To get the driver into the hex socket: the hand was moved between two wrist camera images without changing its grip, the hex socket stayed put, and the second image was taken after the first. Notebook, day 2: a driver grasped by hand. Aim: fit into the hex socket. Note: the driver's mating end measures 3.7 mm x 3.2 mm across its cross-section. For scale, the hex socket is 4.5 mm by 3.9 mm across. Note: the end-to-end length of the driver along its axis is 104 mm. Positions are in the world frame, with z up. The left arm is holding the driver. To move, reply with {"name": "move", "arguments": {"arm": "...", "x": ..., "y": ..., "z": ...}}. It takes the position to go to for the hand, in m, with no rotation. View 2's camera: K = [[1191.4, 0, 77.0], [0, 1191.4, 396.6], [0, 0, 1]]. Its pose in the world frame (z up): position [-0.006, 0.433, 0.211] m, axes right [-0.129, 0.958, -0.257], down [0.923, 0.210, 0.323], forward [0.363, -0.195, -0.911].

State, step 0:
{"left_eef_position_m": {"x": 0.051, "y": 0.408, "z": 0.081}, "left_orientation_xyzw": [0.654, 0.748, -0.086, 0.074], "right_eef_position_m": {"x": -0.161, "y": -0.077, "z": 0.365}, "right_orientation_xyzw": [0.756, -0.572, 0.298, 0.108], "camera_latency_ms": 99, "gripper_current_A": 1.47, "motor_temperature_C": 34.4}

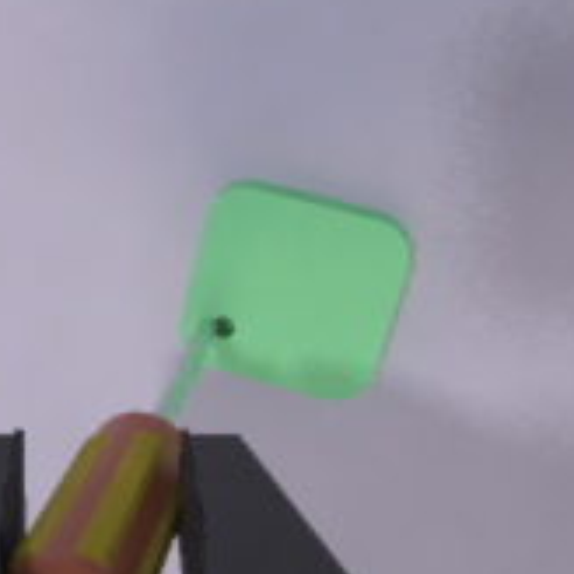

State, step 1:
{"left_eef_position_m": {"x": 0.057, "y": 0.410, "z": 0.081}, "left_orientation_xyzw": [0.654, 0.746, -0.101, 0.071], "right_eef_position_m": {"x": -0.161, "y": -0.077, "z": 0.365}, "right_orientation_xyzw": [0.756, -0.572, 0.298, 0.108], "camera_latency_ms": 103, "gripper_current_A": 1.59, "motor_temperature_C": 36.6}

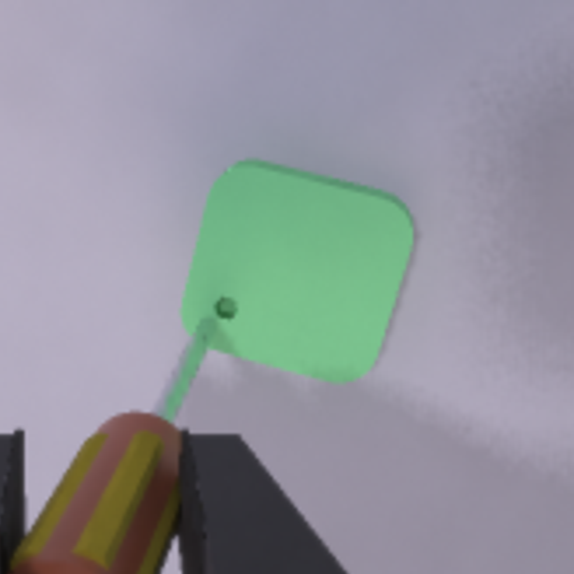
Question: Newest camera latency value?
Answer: 103 ms
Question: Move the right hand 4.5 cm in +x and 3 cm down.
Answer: {"name": "move", "arguments": {"arm": "right", "x": -0.116, "y": -0.077, "z": 0.335}}
